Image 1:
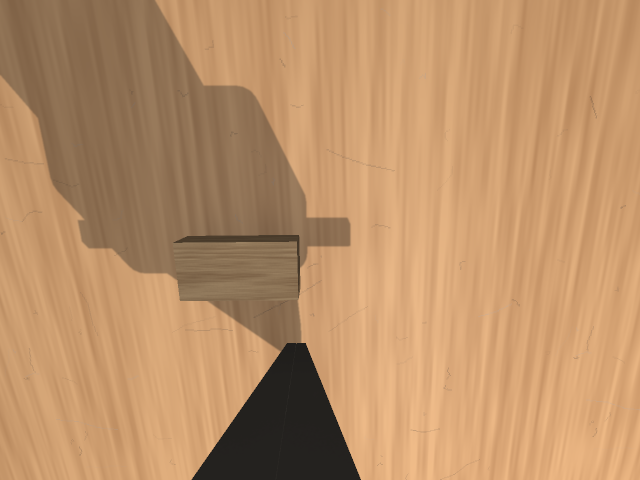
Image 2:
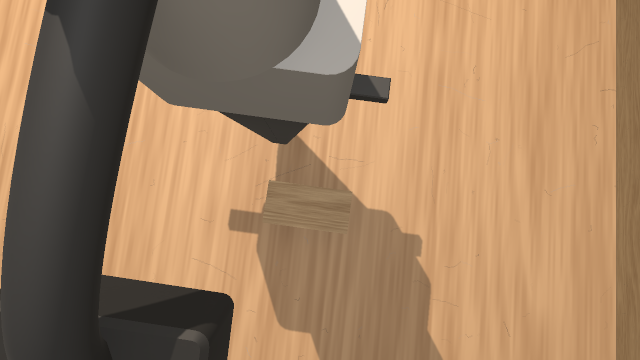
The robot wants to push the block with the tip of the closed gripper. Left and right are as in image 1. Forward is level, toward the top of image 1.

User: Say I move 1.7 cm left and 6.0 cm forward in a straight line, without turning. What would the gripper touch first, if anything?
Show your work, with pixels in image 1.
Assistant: Path of the gripper's tip: (296, 355) to (259, 242)
Height above the table: 0.7 cm to 0.7 cm
After 2.8 cm, a finger hits the block at (291, 298).
Answer: The block
